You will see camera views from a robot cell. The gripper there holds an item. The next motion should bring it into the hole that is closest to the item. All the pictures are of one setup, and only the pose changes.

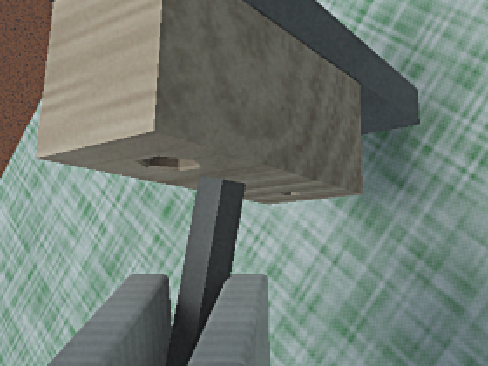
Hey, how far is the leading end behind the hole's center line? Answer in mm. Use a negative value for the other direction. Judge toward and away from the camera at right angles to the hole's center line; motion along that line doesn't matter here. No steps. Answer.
-4.1
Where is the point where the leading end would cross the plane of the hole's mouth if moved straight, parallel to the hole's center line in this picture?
(223, 161)

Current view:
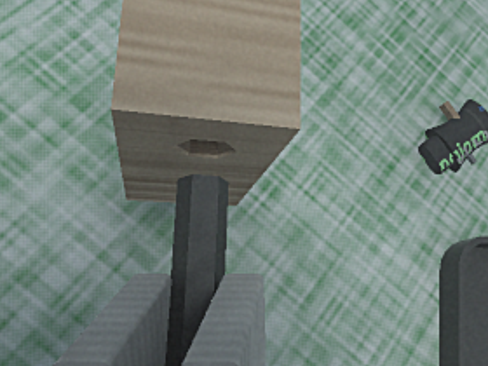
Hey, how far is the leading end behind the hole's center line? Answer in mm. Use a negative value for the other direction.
0.1
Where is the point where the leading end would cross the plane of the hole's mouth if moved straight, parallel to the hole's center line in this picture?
(205, 149)

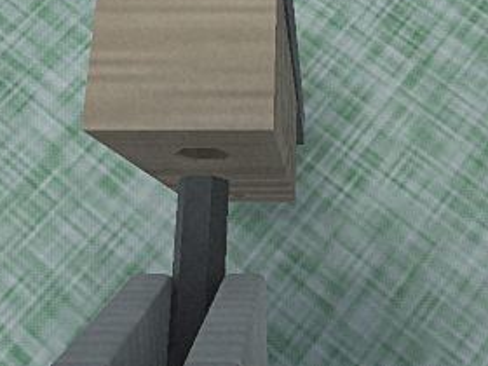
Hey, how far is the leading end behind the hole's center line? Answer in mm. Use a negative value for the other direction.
0.0
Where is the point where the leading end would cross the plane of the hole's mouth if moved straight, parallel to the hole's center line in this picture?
(205, 156)

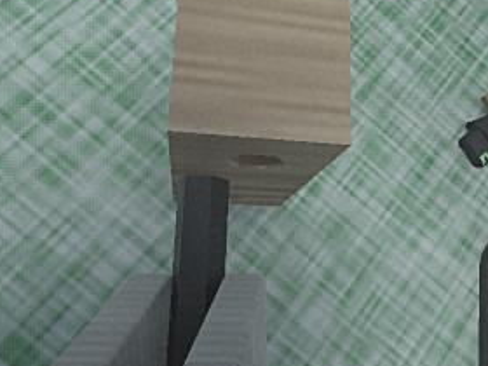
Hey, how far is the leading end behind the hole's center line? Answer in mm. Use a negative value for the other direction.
-1.1
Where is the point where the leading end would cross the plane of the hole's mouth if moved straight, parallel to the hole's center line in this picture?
(205, 158)

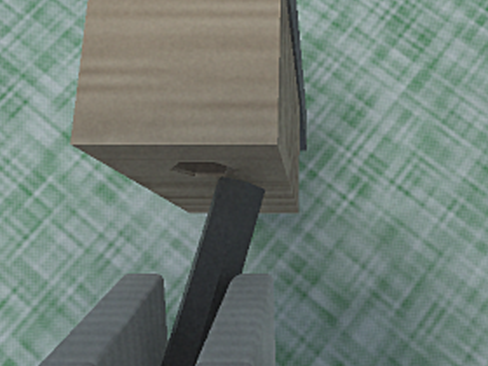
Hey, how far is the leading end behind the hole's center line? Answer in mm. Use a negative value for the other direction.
3.2
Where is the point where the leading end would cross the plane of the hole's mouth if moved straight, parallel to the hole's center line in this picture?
(242, 175)

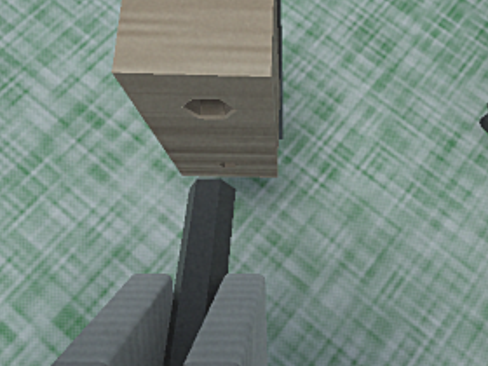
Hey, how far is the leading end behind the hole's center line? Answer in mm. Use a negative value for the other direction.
-4.7
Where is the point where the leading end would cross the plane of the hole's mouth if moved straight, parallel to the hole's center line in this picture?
(218, 100)

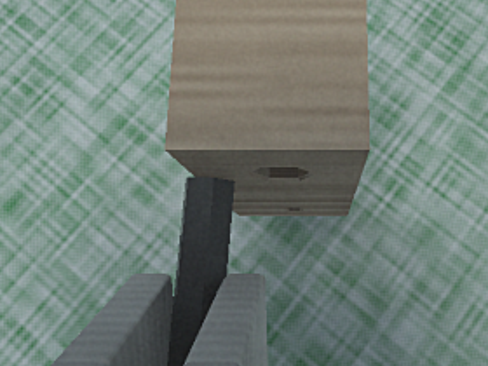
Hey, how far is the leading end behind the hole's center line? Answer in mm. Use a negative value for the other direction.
3.5
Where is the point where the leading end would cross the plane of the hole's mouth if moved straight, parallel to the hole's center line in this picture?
(210, 176)

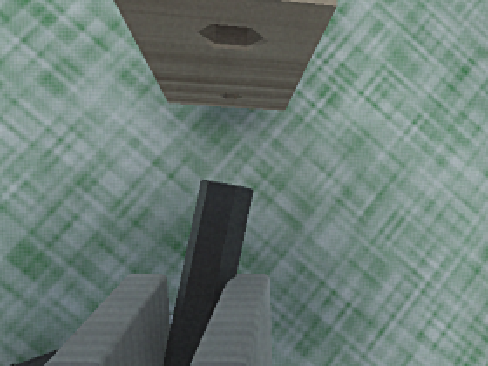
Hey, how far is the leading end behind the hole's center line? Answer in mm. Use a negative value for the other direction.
8.0
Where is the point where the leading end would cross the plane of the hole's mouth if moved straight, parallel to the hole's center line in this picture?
(233, 55)
